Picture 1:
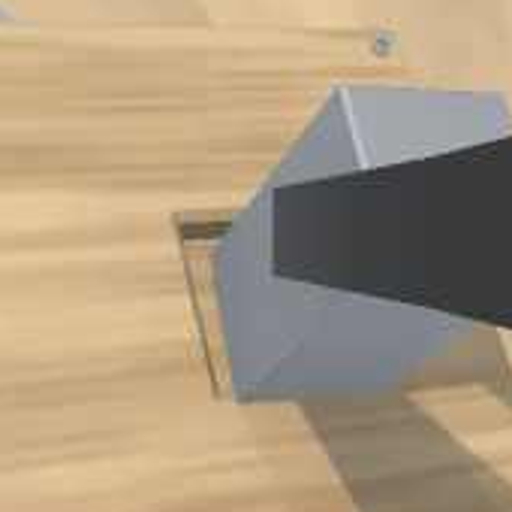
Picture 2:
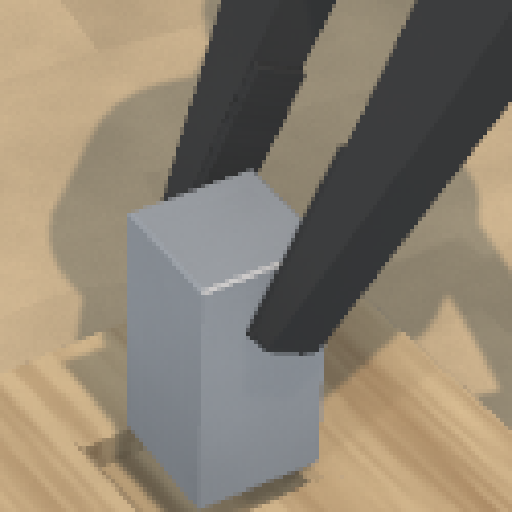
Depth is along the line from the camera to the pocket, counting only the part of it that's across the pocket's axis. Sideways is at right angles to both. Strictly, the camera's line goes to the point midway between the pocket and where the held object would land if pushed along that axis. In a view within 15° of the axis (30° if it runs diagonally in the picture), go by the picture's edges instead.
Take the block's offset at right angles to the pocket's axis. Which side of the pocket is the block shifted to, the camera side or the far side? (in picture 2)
The far side, 3.3 mm.
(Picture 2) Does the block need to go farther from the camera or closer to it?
Closer to the camera, by 3.3 mm.
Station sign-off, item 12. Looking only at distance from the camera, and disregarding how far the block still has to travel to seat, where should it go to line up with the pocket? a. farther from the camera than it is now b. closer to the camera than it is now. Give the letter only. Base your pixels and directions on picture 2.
b
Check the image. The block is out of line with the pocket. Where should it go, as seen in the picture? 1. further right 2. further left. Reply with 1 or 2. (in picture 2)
2
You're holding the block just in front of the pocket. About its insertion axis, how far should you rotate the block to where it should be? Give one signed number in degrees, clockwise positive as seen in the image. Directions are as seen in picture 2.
-3°
